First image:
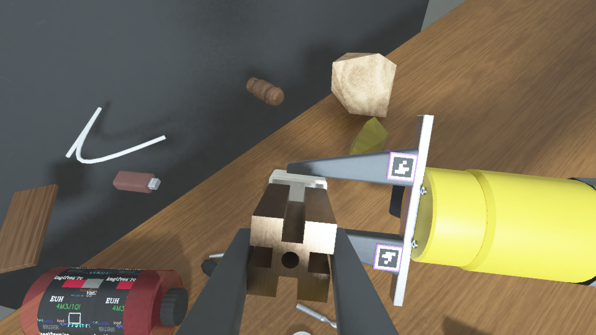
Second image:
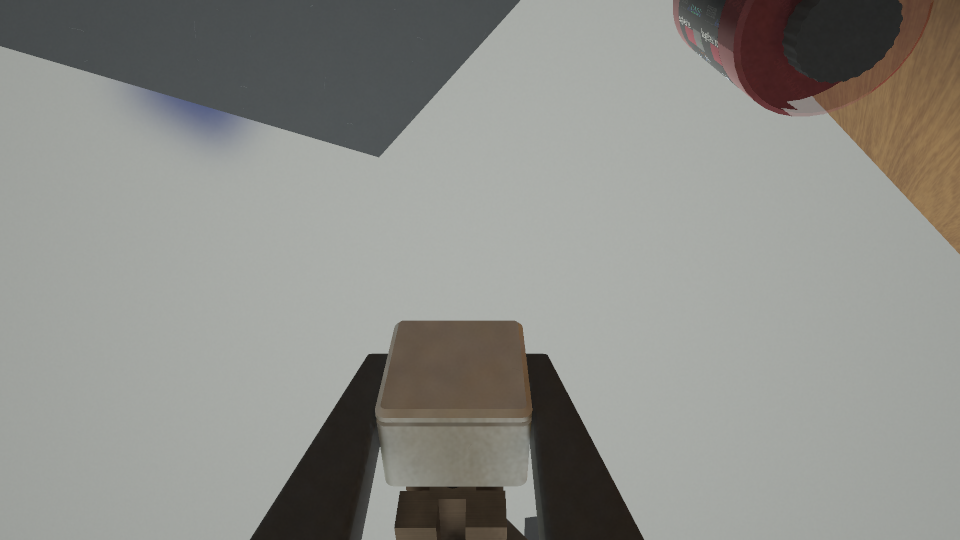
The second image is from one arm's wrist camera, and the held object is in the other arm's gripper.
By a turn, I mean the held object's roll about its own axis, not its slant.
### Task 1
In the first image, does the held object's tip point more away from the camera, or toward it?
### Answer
Away
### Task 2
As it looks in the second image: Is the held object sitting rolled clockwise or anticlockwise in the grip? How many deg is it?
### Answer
7 degrees anticlockwise
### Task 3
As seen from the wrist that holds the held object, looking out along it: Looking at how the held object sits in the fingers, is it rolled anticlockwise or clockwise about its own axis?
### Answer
Clockwise
